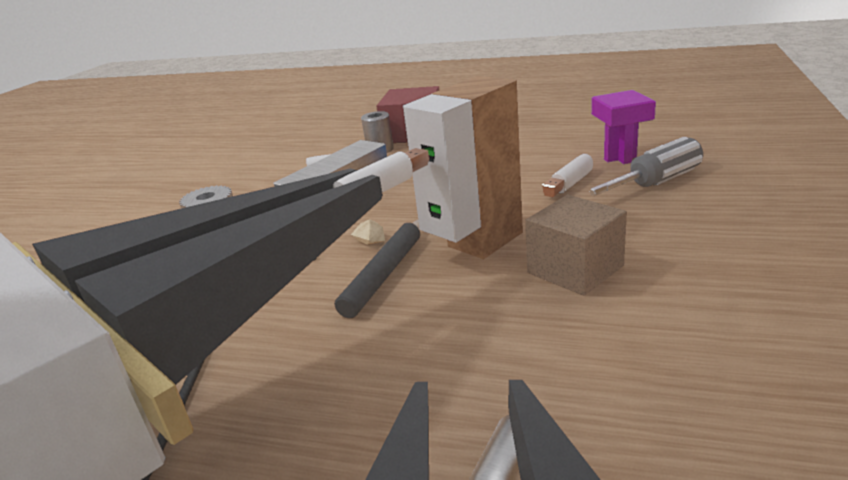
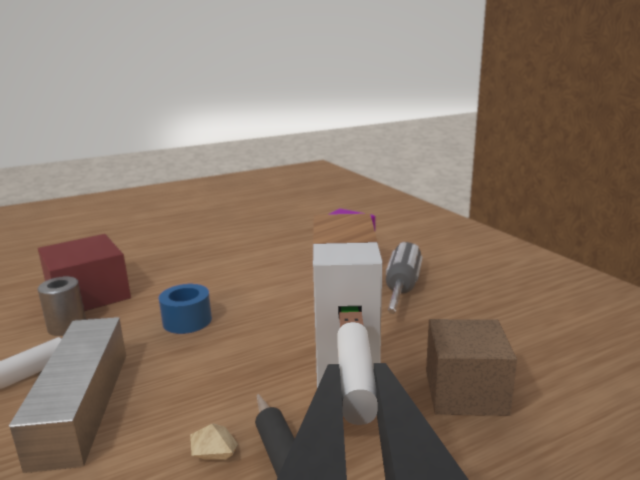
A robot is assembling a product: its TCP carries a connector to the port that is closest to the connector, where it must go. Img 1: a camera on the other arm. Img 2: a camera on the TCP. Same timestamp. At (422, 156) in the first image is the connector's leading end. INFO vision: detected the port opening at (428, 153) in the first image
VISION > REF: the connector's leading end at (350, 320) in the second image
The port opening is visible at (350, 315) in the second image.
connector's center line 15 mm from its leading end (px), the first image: (399, 167)
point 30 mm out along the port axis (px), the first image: (381, 176)
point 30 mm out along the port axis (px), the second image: (355, 361)
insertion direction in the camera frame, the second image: [0.00, -0.36, 0.93]
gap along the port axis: 3.6 mm
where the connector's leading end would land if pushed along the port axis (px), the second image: (350, 315)
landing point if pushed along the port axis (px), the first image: (428, 153)

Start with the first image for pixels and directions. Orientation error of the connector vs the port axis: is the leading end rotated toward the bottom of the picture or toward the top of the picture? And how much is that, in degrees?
0°

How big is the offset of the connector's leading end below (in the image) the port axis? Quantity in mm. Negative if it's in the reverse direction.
0.2
